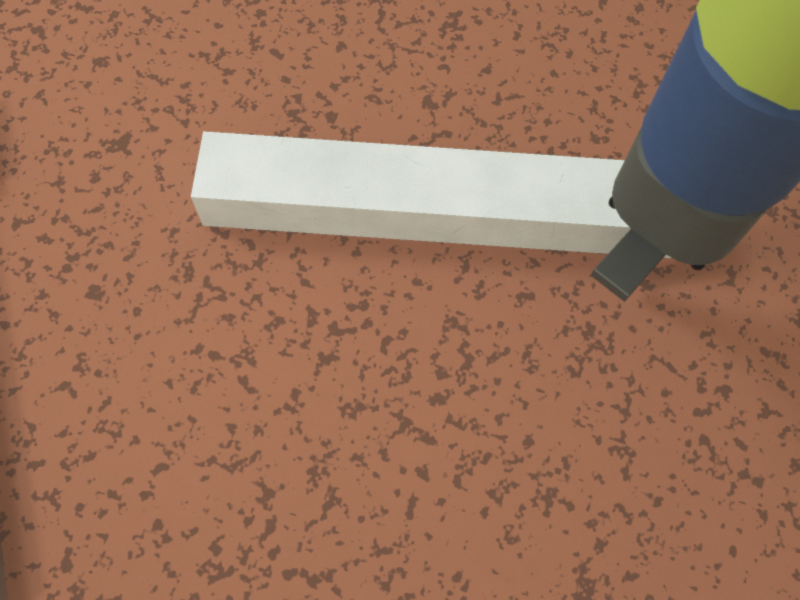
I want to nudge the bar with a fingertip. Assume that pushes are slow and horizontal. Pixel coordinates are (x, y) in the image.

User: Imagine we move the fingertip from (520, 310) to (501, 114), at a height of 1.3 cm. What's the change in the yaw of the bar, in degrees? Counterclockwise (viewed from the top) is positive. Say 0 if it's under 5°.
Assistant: 34
